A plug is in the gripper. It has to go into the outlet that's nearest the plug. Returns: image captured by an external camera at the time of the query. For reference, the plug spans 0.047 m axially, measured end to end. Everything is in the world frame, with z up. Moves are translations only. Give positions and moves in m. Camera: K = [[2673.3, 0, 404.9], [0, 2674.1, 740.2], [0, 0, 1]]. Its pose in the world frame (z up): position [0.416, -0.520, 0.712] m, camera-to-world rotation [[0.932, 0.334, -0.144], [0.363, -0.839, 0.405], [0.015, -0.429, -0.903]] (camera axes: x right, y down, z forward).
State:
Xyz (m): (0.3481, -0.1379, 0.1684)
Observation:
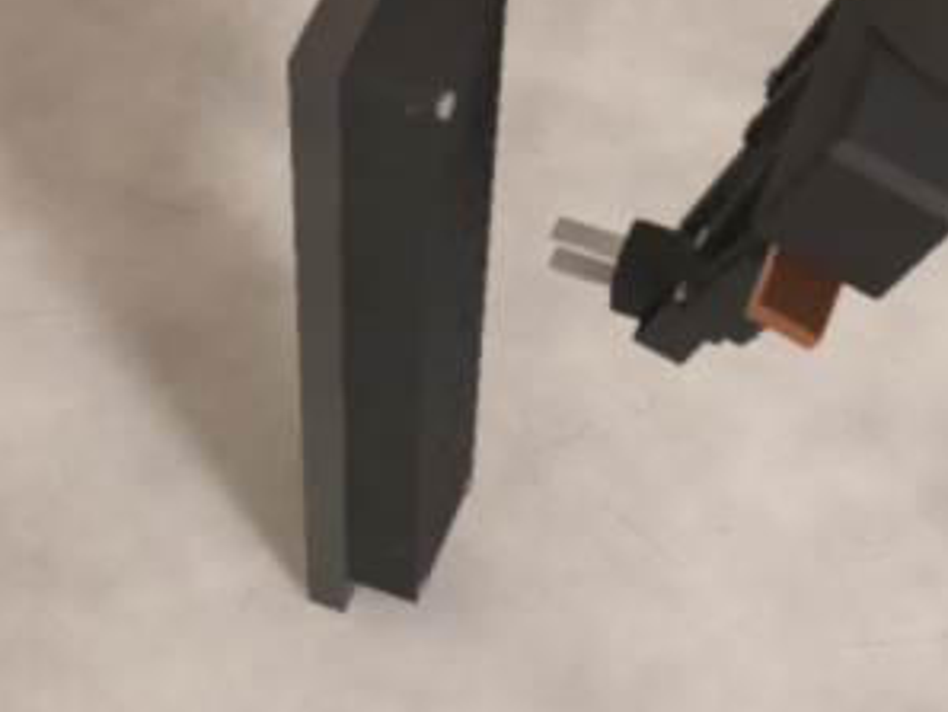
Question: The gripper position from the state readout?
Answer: (0.3481, -0.1379, 0.1684)
